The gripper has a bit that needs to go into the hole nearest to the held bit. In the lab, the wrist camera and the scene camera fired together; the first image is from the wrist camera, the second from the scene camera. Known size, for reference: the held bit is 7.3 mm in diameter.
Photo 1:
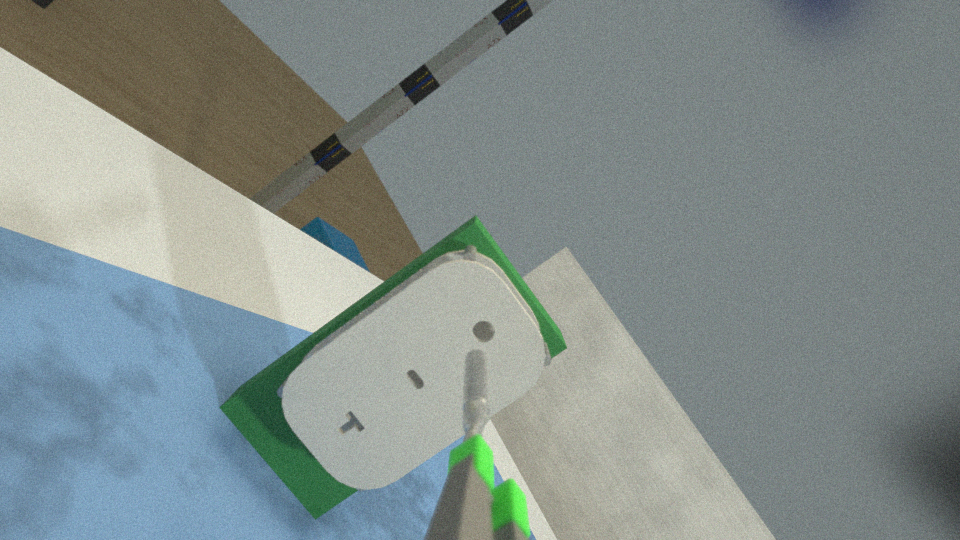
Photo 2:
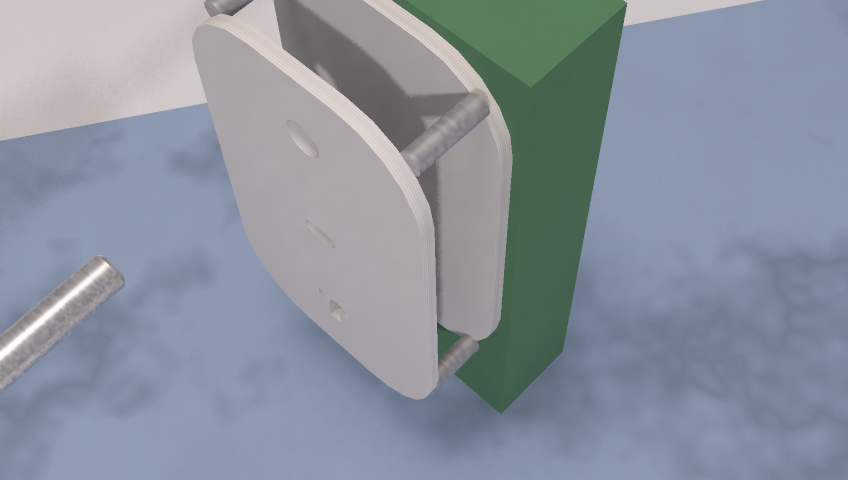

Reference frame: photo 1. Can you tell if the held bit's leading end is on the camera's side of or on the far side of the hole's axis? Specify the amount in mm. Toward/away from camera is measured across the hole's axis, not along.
camera's side, 3.1 mm

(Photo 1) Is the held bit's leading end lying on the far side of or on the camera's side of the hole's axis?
camera's side

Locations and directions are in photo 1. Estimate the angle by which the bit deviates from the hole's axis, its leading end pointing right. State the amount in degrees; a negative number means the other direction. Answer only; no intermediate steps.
-0.7

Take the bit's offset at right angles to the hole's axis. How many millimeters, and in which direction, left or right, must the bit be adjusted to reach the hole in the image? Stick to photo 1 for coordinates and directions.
2.3 mm, right

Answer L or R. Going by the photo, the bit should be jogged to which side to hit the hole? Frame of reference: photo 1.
R
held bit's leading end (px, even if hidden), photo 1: [476, 359]
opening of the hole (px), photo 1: [483, 331]
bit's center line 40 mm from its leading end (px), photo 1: [476, 414]
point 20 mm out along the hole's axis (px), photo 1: [483, 348]
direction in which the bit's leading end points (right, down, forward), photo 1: [0.00, -0.23, 0.97]
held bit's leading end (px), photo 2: [112, 268]
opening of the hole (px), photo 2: [302, 139]
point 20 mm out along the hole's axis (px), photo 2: [219, 206]
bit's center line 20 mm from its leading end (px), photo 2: [19, 348]
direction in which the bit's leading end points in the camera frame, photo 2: [0.67, -0.65, 0.37]
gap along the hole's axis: 40.6 mm
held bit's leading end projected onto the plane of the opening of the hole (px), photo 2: [288, 127]
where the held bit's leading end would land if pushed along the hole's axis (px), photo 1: [477, 323]
